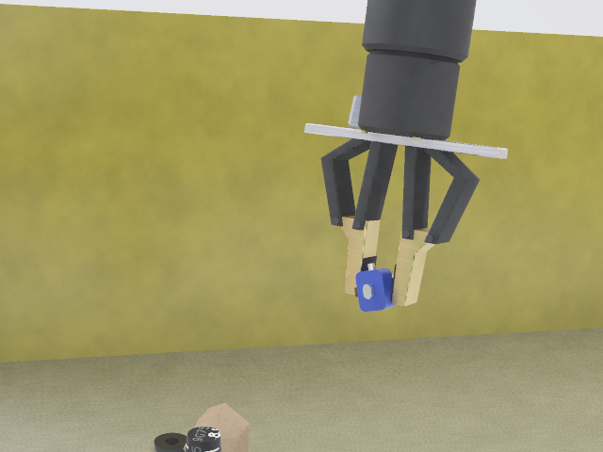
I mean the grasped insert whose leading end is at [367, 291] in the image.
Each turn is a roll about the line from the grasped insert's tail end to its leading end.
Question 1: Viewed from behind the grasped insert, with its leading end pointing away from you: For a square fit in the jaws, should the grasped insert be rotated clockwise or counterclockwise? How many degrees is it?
17° counterclockwise
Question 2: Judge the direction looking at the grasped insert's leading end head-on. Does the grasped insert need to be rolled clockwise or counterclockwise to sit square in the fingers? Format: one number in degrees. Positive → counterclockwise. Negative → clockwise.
-17
